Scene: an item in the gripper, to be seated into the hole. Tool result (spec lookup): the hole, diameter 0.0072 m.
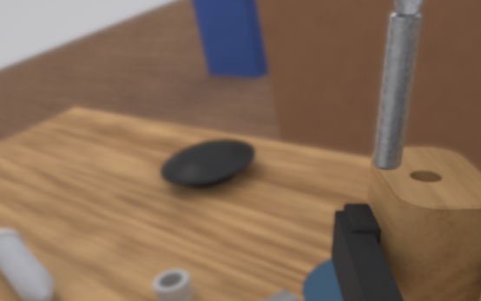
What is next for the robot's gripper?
Move the item 9 mm right and 7 mm away from the camera. Then push it straight in.
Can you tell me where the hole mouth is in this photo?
(425,175)
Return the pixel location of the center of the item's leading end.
(386,166)
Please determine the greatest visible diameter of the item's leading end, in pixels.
23 px
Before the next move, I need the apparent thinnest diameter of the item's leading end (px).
8 px
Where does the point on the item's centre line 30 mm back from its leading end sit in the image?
(404,24)
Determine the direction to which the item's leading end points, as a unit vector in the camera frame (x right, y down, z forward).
[0.01, 0.88, 0.48]
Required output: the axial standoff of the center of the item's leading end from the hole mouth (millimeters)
4 mm
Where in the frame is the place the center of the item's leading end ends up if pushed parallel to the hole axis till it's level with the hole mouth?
(384,182)
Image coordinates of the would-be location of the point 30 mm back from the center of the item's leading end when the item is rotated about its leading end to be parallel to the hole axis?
(405,24)
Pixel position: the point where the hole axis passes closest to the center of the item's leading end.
(428,159)
